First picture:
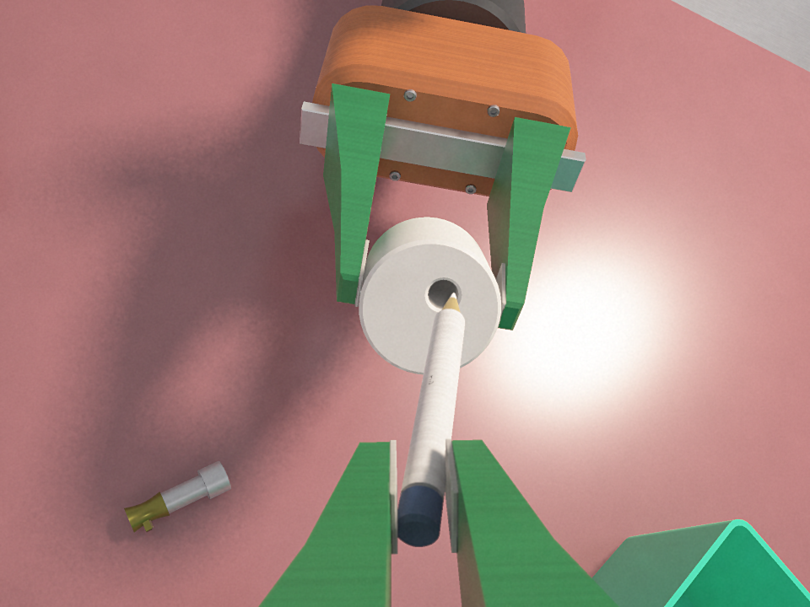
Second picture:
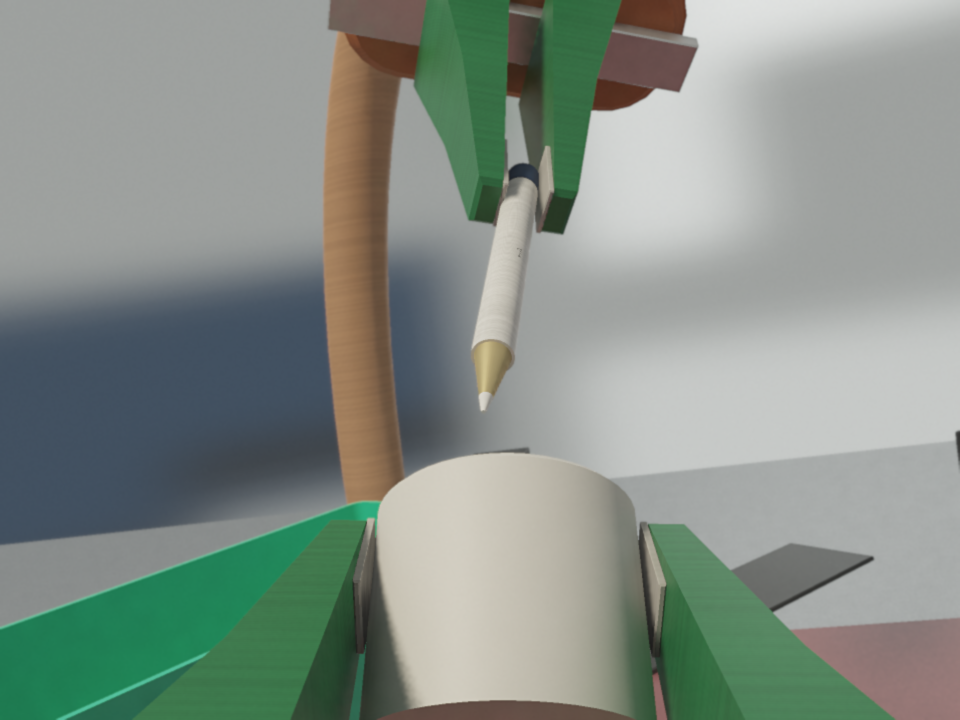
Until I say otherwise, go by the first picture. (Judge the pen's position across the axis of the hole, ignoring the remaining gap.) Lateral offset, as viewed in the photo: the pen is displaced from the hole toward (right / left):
Right

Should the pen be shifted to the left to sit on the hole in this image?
Yes

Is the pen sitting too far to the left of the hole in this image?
No

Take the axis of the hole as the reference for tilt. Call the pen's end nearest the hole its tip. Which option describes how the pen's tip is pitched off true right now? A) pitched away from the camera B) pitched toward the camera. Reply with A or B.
B

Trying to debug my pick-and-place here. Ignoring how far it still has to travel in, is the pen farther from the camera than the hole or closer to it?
Closer

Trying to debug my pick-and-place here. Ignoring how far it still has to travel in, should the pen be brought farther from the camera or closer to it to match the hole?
Farther

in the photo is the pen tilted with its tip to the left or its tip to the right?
right

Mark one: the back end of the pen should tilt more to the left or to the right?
right
